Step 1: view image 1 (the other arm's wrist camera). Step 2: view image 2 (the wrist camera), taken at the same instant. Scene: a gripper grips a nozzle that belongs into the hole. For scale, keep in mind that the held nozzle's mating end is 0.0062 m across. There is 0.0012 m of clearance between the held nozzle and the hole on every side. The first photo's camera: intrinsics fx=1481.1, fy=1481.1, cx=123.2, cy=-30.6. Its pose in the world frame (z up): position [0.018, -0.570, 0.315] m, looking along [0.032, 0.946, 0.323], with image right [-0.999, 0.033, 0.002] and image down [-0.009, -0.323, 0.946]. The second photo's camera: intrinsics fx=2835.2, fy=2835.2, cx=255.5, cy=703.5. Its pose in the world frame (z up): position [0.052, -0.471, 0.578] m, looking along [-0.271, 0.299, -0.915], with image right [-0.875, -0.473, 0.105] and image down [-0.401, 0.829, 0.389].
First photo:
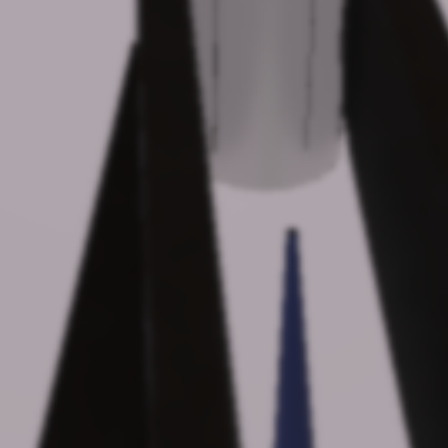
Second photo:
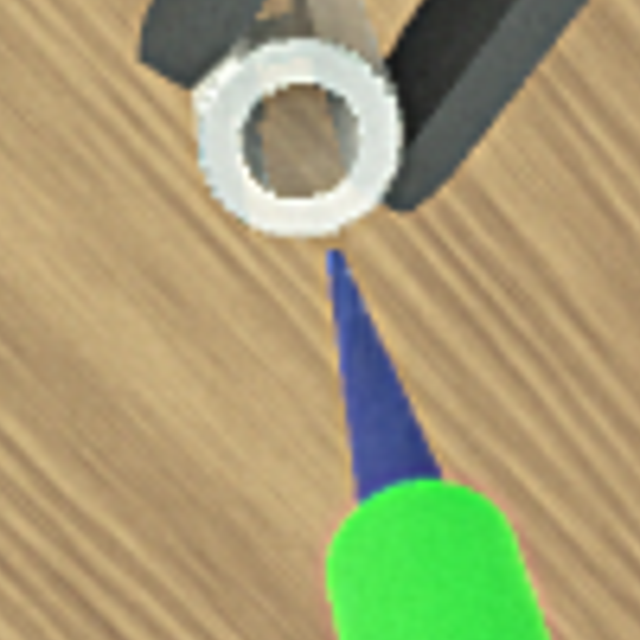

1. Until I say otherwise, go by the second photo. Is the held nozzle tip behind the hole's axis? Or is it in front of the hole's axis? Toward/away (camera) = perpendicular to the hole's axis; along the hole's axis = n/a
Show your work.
The second photo: leading end at [334, 257], hole at [300, 141]
The first photo: leading end at [292, 231], hole at [259, 148]
Let g be the gap along the axis, d the offset away from the second photo's camera, and s the offset to the right in the second photo
s ≈ 0.6 mm
In the second photo it looks 8.2 mm out along the axis: 0.31 g + 0.95 d = 8.2
In the first photo it looks 7.9 mm out along the axis: 0.85 g - 0.42 d + 0.32 s = 7.9
Solving: g = 11.5 mm, d = 4.9 mm
Final answer: Behind

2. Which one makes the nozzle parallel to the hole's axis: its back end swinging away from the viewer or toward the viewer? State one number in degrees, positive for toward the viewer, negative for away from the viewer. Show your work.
If it were straight, the nozzle would be seen about 20° from end-on
It's seen about 23° from end-on
Its back end leans 23 - 20 = 3° away from the viewer, so its leading end points toward the viewer
Final answer: 3

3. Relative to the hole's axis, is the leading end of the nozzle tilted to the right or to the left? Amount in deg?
1 degree left

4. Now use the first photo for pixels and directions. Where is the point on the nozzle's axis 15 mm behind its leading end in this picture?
[293, 350]

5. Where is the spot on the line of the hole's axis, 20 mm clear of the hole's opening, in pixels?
[253, 321]

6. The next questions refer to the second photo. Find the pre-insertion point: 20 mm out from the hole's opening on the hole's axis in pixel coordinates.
[320, 235]

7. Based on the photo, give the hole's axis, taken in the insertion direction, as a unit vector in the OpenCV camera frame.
[-0.05, -0.48, 0.87]

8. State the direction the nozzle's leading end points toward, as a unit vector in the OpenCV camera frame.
[-0.08, -0.52, 0.85]

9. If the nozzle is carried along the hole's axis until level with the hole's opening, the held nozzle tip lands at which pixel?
[322, 203]

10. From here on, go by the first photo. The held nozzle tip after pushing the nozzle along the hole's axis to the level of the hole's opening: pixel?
[297, 130]

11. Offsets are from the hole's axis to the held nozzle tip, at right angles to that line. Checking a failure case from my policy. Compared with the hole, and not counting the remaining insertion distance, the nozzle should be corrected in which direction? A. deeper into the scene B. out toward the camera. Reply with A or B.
B
